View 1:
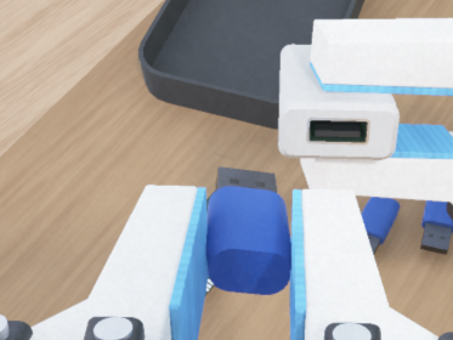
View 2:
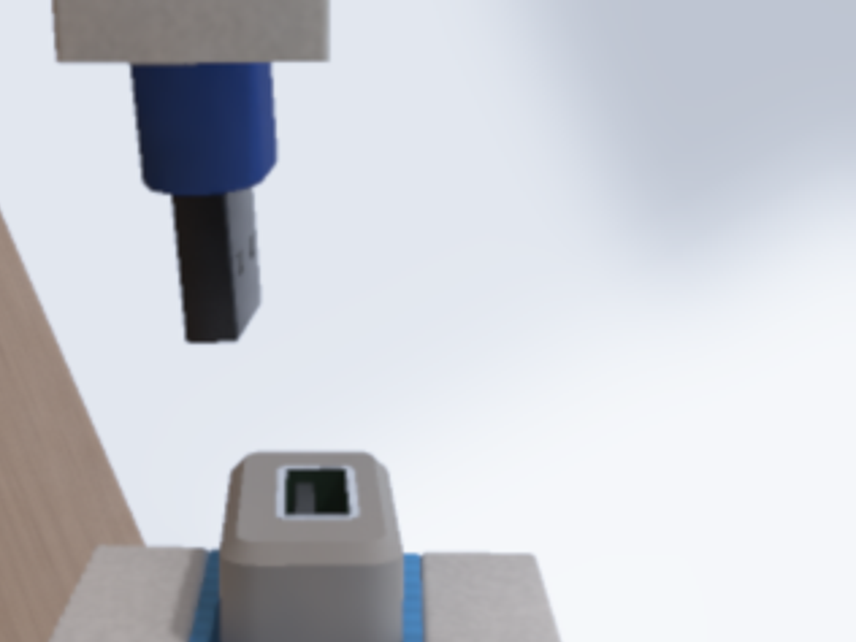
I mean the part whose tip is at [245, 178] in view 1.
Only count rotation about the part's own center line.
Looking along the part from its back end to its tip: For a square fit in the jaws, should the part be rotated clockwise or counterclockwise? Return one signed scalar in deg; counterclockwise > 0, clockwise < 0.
8
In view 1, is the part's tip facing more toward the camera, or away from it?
away
